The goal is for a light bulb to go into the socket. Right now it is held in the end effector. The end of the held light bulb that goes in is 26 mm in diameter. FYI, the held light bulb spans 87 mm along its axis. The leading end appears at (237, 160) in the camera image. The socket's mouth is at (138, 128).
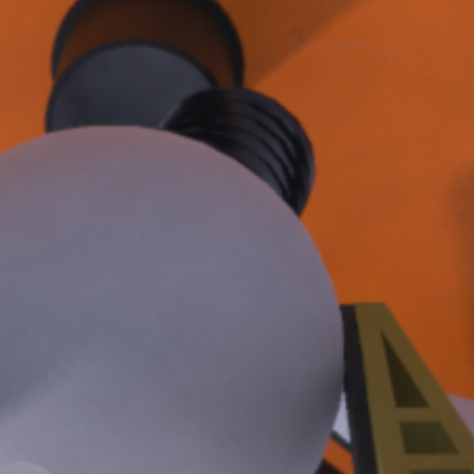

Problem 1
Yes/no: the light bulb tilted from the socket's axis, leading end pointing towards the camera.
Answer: Yes

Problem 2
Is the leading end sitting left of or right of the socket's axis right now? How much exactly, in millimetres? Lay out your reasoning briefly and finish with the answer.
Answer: Leading end at (237, 160), socket at (138, 128)
Gap along the axis ≈ 3.2 mm
Pushed straight in, it lands at (237, 152)
Its miss has a component of 100.3 px right
Scale that way ≈ 6.46 px/mm
Offset = 100.3 / 6.46 = 15.5 mm
So: Right, 15.5 mm

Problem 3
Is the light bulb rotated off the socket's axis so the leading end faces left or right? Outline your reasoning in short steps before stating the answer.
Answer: Leading end at (237, 160)
50 mm back along its center line: (136, 321)
If it were straight, that would be at (235, 313)
The difference has a component of 98.1 px left
At about 7.91 px/mm, that's 98.1 / 7.91 = 12.4 mm
Its rear end leans asin(12.4 / 50) = 14° that way, so its leading end points right
So: Right

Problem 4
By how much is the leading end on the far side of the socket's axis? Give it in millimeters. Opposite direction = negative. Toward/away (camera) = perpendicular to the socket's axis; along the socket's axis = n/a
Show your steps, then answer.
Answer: Leading end at (237, 160), socket at (138, 128)
Gap along the axis ≈ 3.2 mm
Pushed straight in, it lands at (237, 152)
Its miss has a component of 15.2 px away from the camera
Scale that way ≈ 6.01 px/mm
Offset = 15.2 / 6.01 = 2.5 mm
So: 2.5
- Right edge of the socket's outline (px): (223, 136)
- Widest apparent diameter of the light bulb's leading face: 153 px
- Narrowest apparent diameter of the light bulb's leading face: 134 px
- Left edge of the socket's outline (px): (52, 121)
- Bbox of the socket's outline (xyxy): [53, 46, 223, 206]
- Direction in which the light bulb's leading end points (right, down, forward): [0.25, -0.49, 0.83]
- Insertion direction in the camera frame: [-0.01, -0.47, 0.88]
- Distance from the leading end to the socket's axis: 15.7 mm
